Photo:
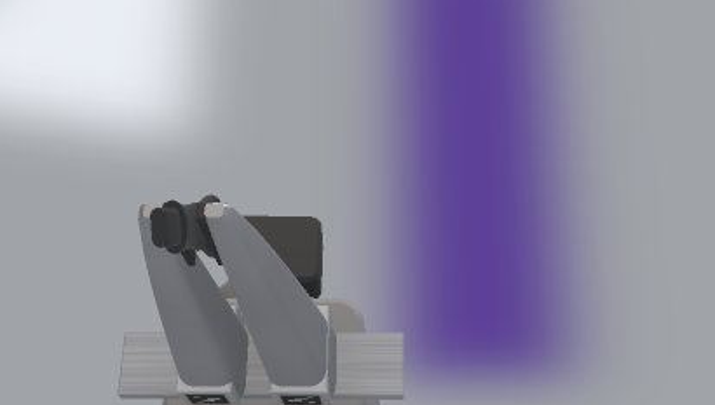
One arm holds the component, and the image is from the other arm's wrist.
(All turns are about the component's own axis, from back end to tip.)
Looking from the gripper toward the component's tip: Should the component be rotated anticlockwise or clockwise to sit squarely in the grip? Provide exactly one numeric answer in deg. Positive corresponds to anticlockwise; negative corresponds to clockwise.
+4
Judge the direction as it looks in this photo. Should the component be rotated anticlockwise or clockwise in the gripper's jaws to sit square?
Clockwise
